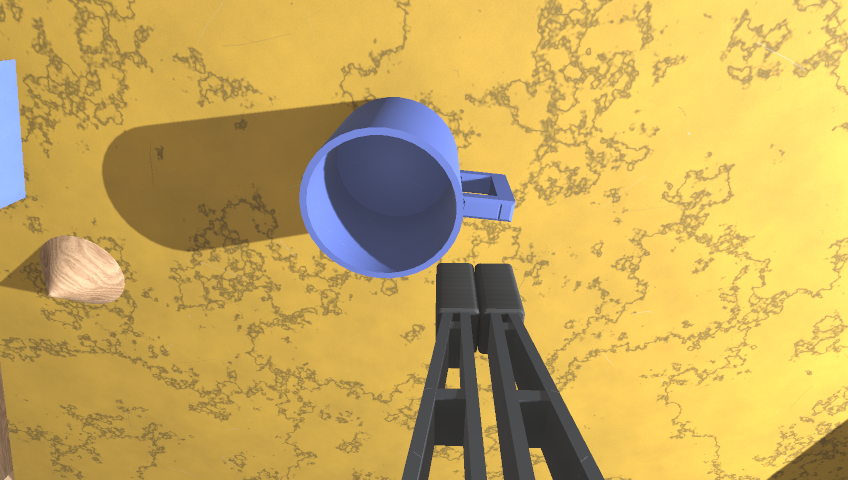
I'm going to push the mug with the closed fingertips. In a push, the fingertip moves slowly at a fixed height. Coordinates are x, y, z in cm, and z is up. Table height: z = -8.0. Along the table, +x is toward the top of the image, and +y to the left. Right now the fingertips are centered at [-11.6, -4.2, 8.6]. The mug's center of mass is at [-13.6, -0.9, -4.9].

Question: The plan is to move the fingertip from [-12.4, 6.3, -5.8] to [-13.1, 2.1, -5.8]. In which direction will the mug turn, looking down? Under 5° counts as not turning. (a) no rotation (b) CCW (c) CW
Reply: a
